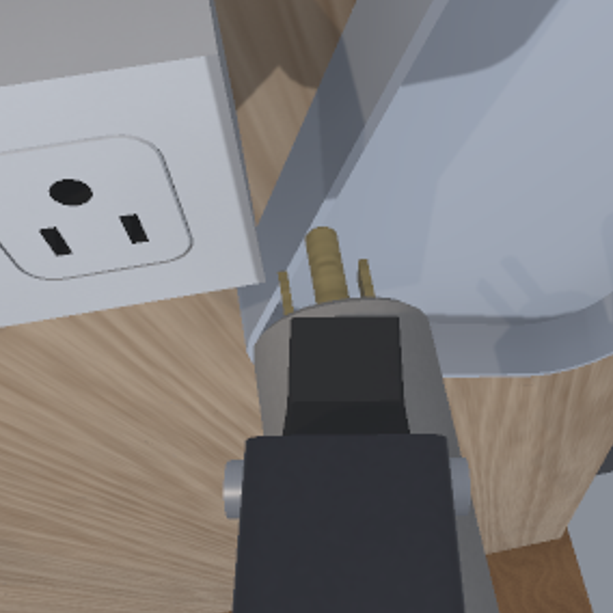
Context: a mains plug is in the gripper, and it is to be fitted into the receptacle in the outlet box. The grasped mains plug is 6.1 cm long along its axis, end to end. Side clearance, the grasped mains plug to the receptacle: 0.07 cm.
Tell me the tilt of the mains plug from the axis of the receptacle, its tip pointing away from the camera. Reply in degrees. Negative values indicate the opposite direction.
0
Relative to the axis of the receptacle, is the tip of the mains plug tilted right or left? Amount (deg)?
right, 1°
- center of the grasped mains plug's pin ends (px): (321,256)
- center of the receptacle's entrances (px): (84,216)
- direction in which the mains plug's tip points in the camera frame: [-0.17, -0.91, 0.37]
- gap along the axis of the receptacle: 13 mm
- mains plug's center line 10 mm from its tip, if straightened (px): (333,313)
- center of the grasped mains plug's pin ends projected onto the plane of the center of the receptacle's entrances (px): (307,186)
